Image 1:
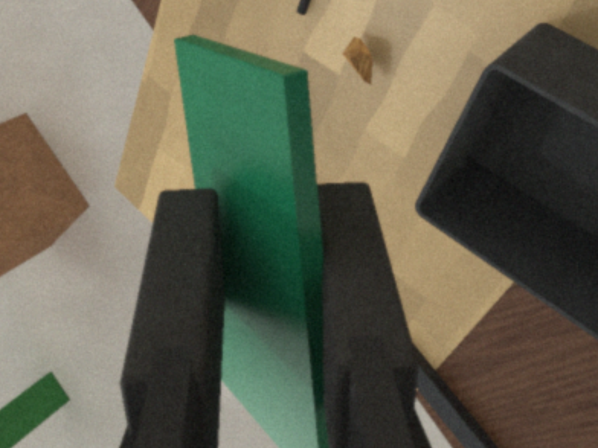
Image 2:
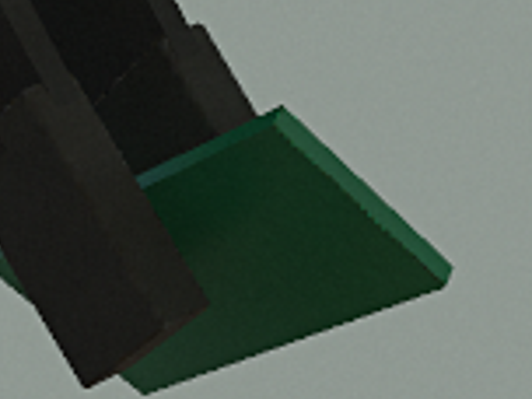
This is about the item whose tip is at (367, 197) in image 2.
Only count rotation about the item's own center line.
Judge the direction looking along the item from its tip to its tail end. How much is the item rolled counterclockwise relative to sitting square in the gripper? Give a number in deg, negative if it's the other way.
30
